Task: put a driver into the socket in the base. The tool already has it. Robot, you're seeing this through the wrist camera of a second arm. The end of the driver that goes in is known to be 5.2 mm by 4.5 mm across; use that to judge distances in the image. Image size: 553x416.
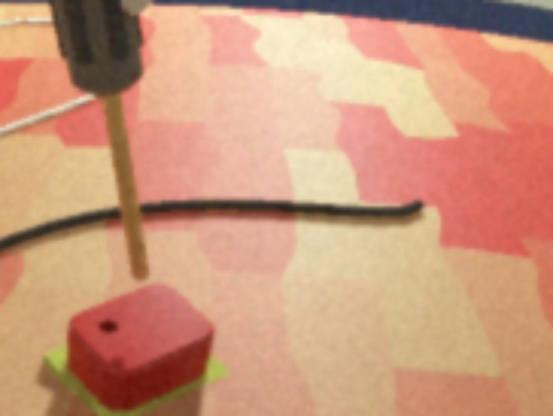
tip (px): (140, 277)
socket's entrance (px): (108, 326)
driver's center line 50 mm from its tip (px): (114, 118)
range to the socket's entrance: 25.2 cm
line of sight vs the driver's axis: 55.8 degrees
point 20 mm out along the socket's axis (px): (113, 271)
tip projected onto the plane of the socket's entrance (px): (137, 305)
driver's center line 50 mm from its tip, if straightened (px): (156, 123)
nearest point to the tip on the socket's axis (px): (111, 298)
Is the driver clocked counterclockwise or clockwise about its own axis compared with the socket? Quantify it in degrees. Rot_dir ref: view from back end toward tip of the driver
Unclear from this view: probably between 1.0 degrees clockwise and 57.0 degrees counterclockwise. A closer look or another angle would help.
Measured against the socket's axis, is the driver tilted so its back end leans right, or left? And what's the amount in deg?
left, 12.3 degrees
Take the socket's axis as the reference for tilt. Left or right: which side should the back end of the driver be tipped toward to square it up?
Right
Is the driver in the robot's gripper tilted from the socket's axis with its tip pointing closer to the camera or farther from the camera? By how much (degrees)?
closer, 3.4 degrees
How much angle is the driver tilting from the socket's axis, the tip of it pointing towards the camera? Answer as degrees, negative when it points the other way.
3.4
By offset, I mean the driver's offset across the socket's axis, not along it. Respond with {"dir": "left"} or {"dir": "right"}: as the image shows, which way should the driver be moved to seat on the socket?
{"dir": "left"}
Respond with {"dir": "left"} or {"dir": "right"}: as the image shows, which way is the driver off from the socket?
{"dir": "right"}
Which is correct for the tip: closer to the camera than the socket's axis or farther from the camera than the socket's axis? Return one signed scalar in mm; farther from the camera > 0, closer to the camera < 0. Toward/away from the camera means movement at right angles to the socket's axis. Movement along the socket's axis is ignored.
11
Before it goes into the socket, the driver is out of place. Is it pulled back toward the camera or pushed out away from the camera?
Pushed out
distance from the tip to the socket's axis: 13 mm
